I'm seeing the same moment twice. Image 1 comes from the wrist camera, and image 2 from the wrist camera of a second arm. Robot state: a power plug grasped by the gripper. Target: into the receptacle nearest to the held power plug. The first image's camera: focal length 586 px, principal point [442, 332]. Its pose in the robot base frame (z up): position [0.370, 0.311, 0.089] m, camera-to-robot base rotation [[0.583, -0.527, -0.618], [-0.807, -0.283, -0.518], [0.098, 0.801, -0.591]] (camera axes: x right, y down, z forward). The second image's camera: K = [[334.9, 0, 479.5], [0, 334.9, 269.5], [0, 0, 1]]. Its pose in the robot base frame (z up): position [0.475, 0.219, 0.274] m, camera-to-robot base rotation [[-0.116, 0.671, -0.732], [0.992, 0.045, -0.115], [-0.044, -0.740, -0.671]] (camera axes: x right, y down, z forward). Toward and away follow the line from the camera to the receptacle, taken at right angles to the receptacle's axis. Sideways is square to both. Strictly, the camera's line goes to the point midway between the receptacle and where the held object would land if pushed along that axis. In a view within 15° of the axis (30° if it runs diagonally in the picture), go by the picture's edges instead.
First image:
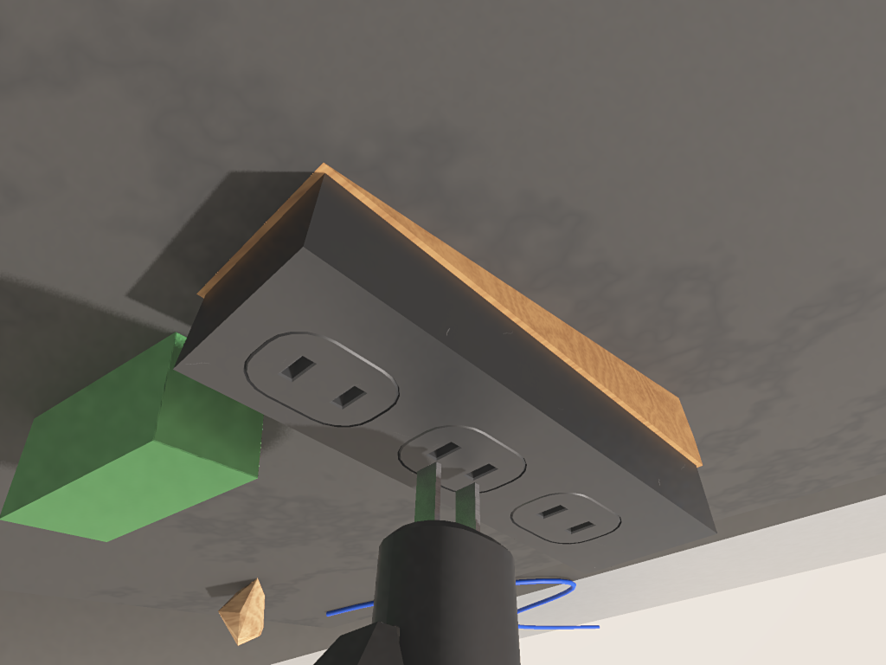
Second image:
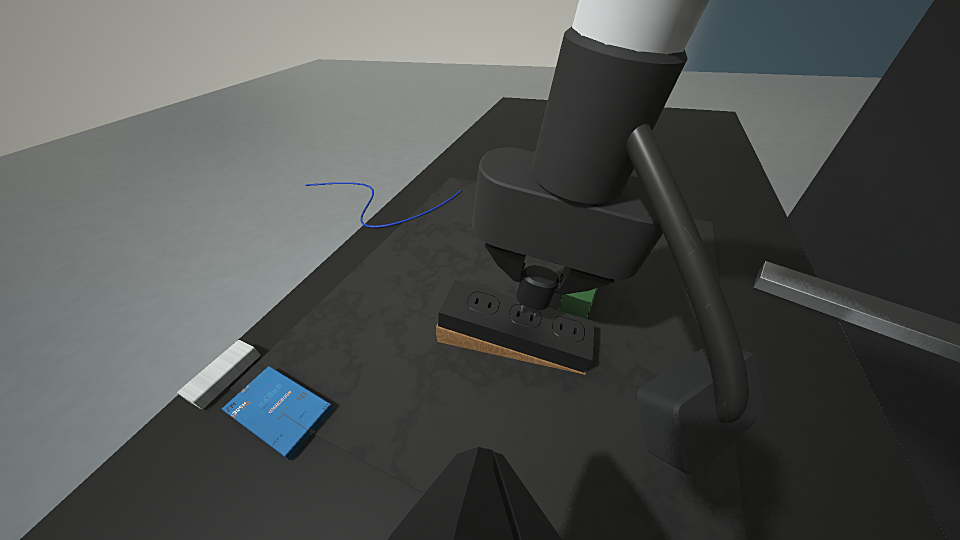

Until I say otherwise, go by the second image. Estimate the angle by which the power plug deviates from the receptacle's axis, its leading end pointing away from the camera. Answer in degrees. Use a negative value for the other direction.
0.0
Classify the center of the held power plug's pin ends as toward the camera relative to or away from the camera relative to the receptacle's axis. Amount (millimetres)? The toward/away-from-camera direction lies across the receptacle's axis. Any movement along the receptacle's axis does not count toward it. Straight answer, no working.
away, 3.1 mm
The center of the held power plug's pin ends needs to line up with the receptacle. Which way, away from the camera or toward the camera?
toward
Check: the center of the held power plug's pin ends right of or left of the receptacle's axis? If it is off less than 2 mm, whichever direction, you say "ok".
ok
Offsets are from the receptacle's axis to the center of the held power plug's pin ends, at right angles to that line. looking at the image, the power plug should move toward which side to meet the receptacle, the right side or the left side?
the left side
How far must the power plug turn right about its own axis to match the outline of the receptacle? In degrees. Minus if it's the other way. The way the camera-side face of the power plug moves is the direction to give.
0.0
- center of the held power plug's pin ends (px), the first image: [448, 476]
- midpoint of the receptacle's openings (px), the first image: [462, 462]
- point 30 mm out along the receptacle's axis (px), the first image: [462, 593]
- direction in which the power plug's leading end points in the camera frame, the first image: [0.02, -0.73, 0.69]
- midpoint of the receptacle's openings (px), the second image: [525, 315]
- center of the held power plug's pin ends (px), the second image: [528, 311]
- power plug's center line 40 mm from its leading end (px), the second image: [538, 282]
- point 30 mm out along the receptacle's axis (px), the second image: [532, 294]
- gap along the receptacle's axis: 3.3 mm
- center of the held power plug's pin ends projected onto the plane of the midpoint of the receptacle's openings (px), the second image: [527, 313]
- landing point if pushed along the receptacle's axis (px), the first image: [448, 464]
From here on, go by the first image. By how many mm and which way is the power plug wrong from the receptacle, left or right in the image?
3.3 mm left
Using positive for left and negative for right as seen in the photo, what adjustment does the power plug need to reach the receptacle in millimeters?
-3.3 mm
